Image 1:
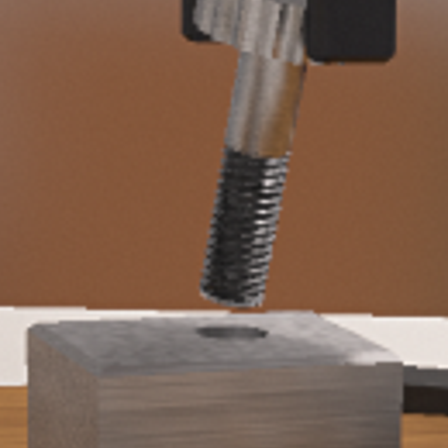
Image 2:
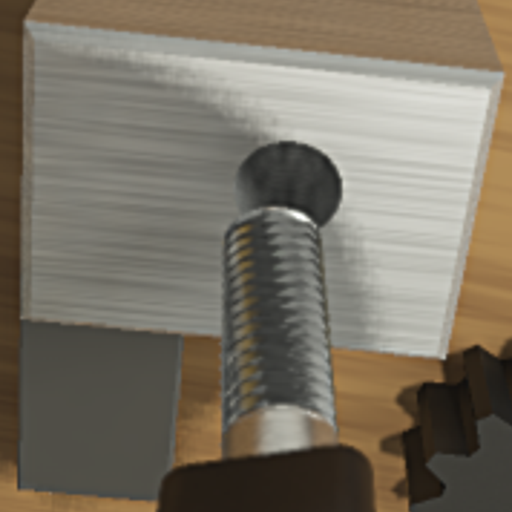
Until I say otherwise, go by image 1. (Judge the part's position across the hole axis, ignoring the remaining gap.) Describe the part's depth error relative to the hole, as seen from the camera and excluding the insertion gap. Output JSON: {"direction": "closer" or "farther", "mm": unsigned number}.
{"direction": "closer", "mm": 3}

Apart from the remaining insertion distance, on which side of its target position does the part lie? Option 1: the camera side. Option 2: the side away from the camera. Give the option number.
1

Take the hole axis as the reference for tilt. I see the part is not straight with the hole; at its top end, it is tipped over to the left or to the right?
It is tipped to the right.

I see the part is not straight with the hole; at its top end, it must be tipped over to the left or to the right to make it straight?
It must be tipped to the left.

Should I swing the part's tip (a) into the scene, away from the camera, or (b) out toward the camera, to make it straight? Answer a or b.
b

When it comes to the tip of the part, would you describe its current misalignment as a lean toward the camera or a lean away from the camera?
Away

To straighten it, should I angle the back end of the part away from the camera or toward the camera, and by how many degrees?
Away from the camera, 11 degrees
